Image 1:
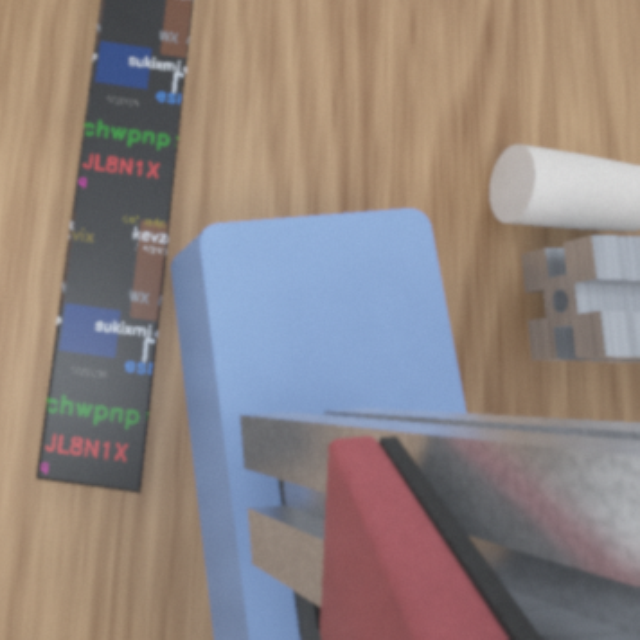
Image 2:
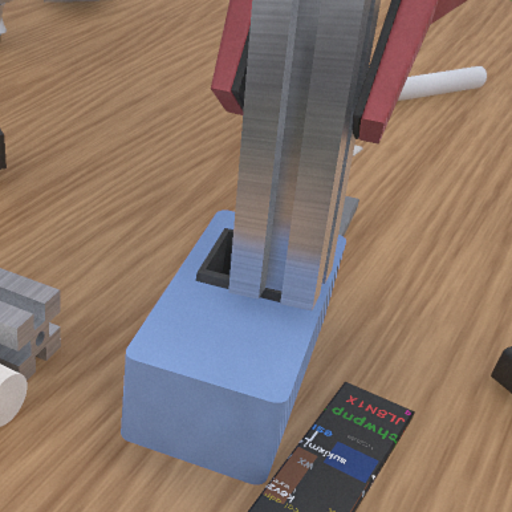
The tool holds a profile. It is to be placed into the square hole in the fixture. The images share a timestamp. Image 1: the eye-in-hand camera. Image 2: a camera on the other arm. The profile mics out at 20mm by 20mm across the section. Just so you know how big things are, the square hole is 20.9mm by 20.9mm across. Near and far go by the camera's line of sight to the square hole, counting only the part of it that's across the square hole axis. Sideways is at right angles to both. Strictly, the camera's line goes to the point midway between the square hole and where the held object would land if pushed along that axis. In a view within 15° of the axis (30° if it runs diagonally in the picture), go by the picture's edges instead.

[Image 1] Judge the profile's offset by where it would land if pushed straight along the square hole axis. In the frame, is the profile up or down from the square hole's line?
It's up from the line in the frame.
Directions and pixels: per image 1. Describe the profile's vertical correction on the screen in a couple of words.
Move it down
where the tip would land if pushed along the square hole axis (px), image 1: (311, 483)
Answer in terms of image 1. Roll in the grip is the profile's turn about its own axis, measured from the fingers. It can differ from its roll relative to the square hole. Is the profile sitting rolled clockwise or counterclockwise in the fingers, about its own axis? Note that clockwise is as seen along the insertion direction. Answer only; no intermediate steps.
clockwise
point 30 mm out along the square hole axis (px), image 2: (277, 150)
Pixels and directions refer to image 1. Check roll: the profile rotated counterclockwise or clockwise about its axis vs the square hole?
clockwise
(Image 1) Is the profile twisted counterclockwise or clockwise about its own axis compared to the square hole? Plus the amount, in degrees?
3° clockwise
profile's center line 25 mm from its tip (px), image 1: (406, 510)
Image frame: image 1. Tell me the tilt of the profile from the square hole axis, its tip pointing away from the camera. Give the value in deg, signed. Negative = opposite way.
-4
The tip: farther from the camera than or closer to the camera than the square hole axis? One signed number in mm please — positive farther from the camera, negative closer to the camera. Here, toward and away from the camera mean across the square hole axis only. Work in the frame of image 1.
-11
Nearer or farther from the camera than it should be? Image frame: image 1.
nearer
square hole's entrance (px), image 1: (378, 542)
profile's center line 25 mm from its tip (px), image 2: (293, 186)
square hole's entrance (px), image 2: (256, 258)
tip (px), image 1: (313, 484)
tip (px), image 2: (281, 280)
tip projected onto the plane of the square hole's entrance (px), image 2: (280, 284)
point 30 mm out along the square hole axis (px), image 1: (497, 595)
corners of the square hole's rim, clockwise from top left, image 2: (228, 231), (305, 248), (287, 289), (205, 269)
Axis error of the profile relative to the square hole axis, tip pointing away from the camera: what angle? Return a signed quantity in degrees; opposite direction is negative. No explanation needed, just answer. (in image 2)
-1
